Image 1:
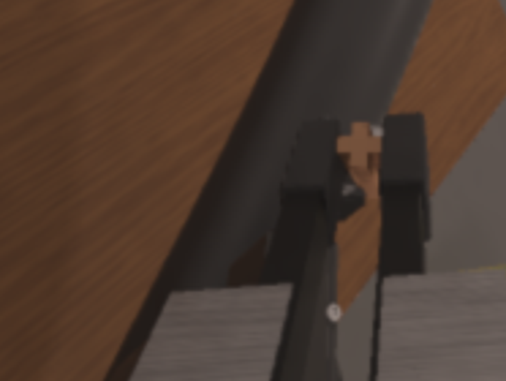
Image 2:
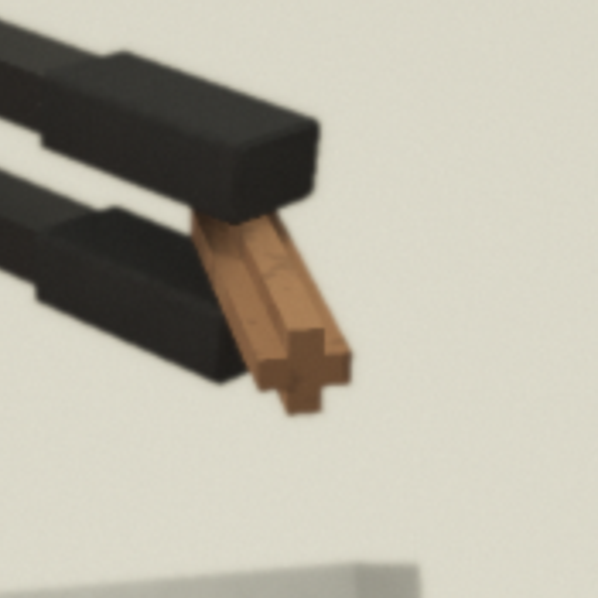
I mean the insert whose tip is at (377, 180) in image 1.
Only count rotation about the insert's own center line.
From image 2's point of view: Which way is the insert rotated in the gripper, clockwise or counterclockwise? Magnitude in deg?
5° counterclockwise
